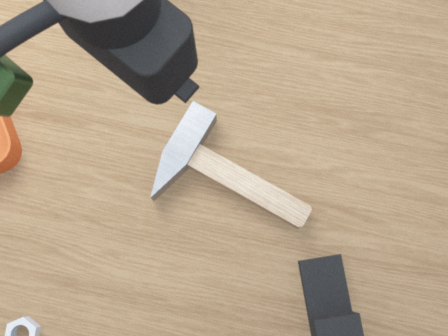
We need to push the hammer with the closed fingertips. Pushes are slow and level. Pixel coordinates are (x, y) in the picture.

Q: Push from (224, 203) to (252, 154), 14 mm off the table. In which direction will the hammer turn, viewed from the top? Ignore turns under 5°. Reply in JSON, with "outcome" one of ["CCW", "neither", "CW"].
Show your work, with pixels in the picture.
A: In the picture, it goes mostly up.
The center of mass is at (189, 149).
The push's line passes right of the center of mass.
Pushing up, right of the center of mass, turns it counterclockwise.
Answer: {"outcome": "CCW"}
